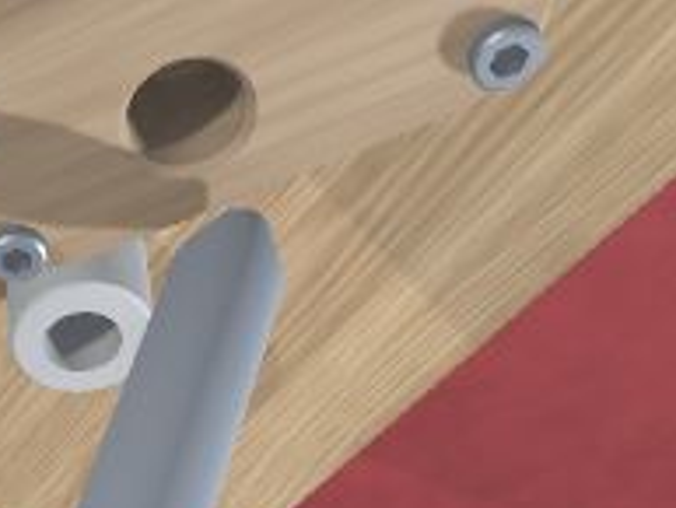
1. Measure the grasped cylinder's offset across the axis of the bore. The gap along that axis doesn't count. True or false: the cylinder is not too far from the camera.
False
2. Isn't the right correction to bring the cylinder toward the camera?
Yes
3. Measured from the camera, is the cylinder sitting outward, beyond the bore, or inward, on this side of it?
Outward
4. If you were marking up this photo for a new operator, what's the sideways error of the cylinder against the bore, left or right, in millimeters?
Right, 3 mm
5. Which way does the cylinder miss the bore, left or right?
right
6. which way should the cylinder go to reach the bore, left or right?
left
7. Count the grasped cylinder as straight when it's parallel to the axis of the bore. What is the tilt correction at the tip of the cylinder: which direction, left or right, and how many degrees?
Left, 20°
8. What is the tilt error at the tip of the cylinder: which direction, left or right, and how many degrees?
Right, 20°
